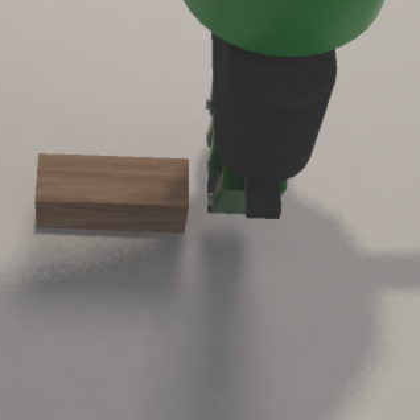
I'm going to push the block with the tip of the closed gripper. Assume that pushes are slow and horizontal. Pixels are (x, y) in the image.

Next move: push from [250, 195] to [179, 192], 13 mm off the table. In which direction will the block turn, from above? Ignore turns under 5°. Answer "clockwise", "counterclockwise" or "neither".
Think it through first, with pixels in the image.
In the image, it goes mostly left.
The center of mass is at [111, 193].
The push's line passes through the center of mass.
Pushing left, through the center of mass, slides it with almost no turn.
Answer: neither
